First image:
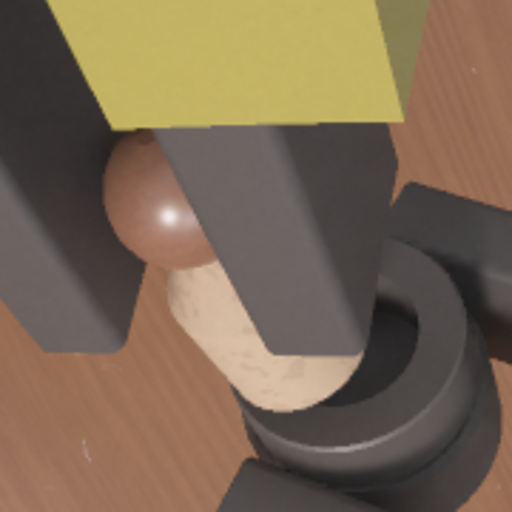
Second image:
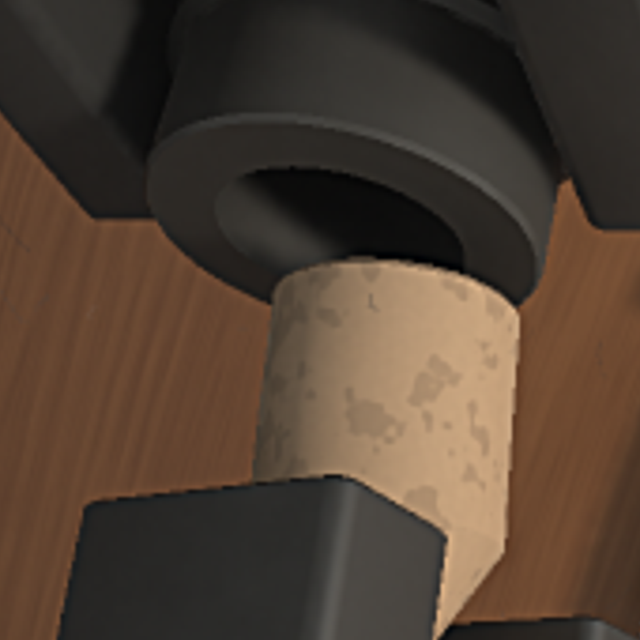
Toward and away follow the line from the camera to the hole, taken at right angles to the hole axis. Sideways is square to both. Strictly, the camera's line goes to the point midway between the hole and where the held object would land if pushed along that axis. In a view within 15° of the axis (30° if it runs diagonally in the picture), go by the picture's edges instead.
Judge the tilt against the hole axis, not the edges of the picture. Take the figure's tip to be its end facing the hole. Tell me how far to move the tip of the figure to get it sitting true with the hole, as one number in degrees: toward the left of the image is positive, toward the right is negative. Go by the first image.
7°
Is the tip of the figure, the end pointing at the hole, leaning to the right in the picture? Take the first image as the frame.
Yes
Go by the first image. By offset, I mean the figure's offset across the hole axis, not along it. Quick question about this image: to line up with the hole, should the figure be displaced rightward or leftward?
It should be displaced rightward.
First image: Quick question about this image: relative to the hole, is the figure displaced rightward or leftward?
It's displaced leftward.
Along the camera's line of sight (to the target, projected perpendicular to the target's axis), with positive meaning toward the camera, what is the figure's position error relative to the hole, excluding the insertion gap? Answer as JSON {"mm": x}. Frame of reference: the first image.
{"mm": 0.6}
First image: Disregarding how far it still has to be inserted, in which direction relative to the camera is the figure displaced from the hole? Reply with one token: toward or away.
toward
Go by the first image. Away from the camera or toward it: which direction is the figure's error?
Toward the camera.
